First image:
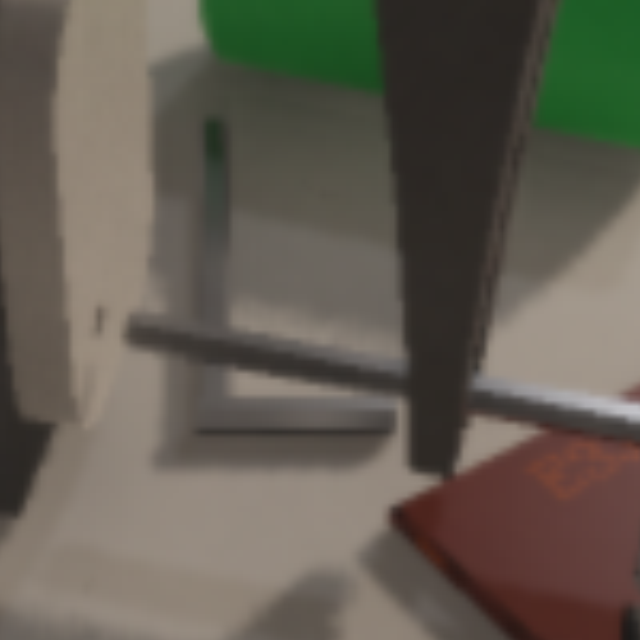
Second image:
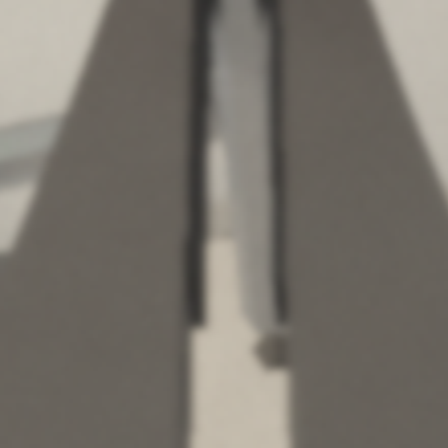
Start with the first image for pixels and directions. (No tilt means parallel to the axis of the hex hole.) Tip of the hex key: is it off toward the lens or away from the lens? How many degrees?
Away from the lens, 4°

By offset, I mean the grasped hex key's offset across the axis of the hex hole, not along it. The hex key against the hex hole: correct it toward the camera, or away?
toward the camera

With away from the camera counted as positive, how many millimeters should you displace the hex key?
-0.9 mm

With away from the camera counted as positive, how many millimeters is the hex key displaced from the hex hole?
0.9 mm

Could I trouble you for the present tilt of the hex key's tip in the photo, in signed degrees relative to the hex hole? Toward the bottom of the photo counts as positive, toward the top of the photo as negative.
-3°
